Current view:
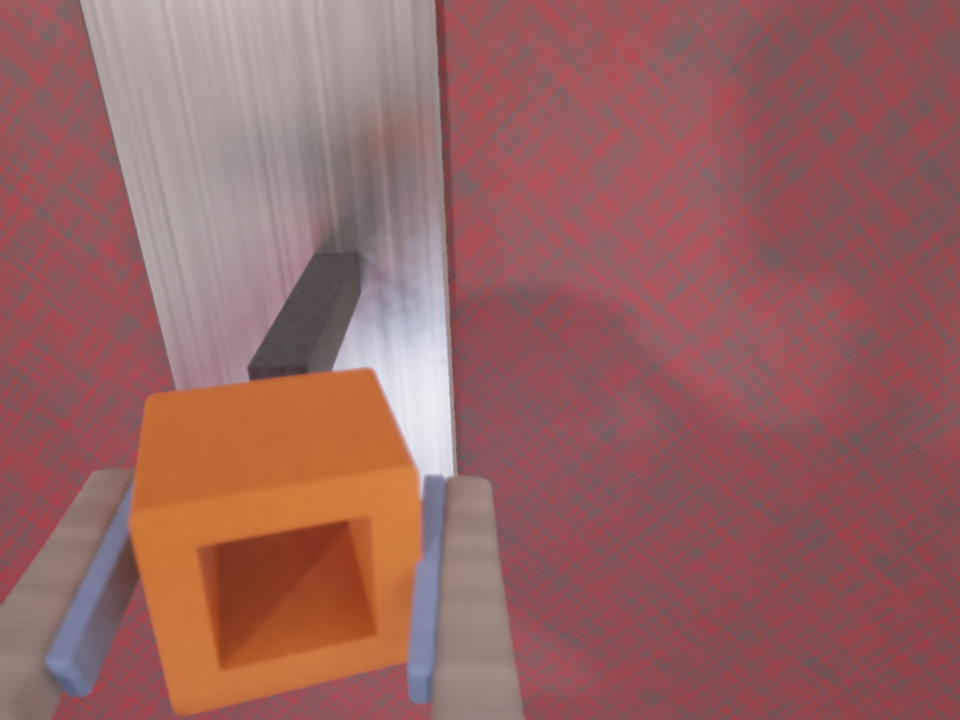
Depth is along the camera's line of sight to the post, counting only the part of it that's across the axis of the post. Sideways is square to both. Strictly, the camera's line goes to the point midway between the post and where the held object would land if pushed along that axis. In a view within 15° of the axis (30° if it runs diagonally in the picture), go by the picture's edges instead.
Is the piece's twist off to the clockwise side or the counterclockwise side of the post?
clockwise
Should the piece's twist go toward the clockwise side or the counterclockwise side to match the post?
counterclockwise
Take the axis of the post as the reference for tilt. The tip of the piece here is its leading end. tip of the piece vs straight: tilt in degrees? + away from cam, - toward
+9°
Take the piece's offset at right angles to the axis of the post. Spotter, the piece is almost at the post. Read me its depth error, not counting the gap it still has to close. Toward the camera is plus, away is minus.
+3.4 mm
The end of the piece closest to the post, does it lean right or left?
It leans left.
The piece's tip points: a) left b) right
a
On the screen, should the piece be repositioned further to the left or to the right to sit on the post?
It should be repositioned further to the left.
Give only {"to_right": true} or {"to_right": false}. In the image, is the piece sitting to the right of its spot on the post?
{"to_right": true}
